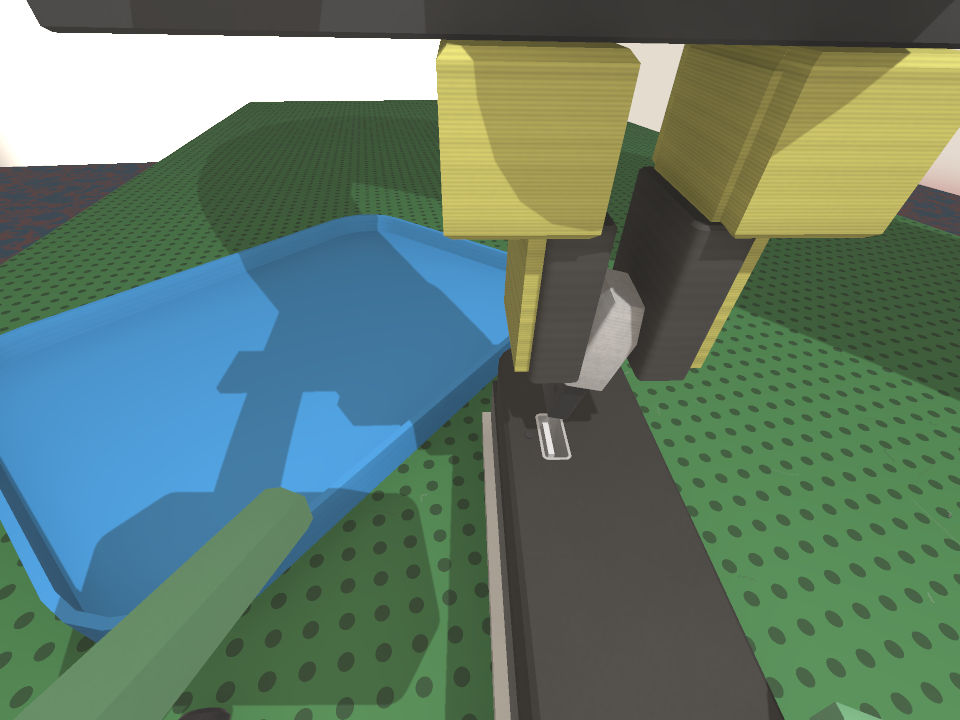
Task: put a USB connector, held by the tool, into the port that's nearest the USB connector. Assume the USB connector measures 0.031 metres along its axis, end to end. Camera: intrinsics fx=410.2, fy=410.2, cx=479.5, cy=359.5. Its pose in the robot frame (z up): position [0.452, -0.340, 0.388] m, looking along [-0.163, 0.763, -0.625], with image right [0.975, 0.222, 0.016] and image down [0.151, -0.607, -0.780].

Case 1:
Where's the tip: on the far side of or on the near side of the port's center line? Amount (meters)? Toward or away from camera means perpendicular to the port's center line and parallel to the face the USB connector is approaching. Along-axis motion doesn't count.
0.0026 m to the far side
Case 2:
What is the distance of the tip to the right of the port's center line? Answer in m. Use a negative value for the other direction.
-0.0015
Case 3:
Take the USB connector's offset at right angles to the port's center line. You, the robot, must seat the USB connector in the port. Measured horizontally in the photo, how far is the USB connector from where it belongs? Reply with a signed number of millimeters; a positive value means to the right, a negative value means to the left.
-1.5 mm
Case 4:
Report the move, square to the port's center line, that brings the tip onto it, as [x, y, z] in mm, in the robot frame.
[1.4, -2.6, 0.0]
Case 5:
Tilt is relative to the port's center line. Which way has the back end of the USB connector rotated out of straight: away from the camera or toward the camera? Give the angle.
Toward the camera, 3°
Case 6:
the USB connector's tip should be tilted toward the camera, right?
yes
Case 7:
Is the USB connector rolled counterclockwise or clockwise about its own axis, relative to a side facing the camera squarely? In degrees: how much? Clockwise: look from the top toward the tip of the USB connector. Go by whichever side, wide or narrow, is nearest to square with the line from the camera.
32° counterclockwise
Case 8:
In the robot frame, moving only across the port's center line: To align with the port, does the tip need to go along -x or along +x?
+x
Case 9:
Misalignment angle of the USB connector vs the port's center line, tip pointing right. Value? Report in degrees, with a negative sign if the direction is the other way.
-16
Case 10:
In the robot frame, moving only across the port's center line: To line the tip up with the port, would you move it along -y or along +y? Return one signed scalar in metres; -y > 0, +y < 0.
0.0026
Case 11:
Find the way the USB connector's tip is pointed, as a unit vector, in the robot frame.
[-0.27, 0.06, -0.96]
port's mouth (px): (552, 435)
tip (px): (552, 397)
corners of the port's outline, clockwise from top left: (537, 415), (558, 415), (569, 457), (545, 457)
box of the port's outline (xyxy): [537, 415, 569, 457]
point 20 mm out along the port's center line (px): (564, 370)
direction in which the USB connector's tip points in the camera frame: [-0.26, 0.67, 0.69]
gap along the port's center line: 0.0096 m
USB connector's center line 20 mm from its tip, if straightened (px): (565, 322)
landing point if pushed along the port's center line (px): (547, 426)
